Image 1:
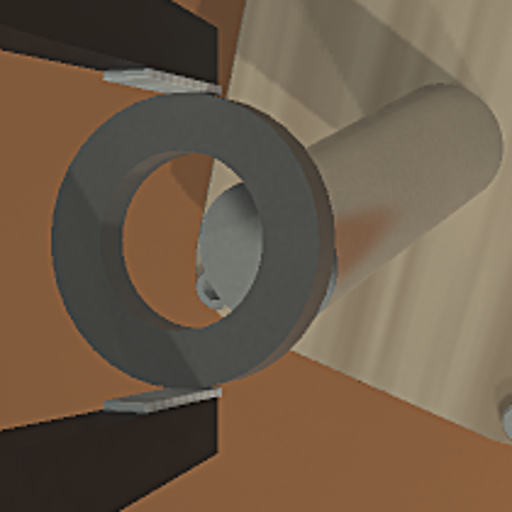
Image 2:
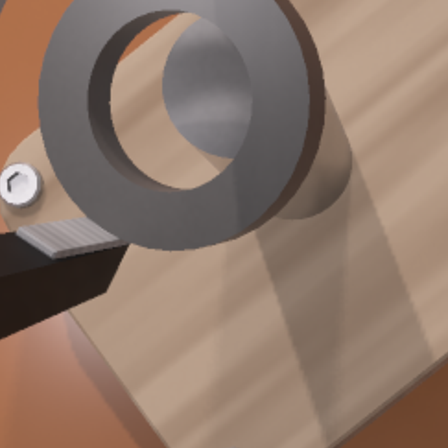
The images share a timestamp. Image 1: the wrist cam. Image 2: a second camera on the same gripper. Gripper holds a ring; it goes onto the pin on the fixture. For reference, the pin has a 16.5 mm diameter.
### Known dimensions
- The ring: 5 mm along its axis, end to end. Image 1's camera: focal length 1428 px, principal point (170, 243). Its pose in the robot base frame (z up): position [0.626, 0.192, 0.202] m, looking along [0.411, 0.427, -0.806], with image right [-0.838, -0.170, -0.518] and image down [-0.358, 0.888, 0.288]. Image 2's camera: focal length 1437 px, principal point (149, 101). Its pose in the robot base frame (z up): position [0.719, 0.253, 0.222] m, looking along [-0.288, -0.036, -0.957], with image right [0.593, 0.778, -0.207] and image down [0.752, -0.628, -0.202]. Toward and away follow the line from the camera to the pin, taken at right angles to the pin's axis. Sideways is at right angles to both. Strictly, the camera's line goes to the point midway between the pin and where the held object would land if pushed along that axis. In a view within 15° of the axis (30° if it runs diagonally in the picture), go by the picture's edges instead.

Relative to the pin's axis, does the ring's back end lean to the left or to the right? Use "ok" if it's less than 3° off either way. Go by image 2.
Left
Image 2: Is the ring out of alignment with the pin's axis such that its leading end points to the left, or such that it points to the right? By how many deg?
14.3° right
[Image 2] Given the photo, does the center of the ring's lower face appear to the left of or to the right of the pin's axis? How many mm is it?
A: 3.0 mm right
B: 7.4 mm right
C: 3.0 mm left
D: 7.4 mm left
C
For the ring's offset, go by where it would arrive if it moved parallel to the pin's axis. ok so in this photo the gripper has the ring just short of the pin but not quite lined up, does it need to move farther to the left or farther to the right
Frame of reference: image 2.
farther to the right
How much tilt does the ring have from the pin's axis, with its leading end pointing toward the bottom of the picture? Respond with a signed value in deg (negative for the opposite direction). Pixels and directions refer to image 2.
-10.7
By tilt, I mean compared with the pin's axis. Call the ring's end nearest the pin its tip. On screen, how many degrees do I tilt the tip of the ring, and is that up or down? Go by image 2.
10.7°, down
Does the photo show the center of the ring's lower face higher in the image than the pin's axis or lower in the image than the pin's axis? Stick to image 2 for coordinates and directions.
Lower
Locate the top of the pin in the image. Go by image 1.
(266, 255)
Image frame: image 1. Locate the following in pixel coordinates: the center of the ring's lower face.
(199, 240)
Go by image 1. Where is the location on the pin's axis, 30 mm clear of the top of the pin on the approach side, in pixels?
(111, 355)
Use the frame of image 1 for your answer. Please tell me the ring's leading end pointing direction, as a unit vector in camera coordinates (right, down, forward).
[0.44, 0.00, 0.90]
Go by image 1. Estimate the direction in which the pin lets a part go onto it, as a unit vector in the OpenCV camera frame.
[0.52, -0.29, 0.81]
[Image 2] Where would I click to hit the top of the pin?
(238, 81)
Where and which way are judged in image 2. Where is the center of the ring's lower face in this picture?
(188, 101)
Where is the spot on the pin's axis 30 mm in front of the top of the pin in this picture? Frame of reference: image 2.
(186, 6)
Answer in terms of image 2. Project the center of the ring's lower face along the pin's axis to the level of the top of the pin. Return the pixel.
(210, 125)
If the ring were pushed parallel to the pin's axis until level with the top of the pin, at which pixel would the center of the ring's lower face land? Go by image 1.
(261, 205)
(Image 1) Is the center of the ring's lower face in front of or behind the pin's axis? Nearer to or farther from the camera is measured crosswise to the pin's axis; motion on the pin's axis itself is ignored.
In front
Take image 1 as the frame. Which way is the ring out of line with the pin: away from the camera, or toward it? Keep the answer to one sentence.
It is out of line toward the camera.
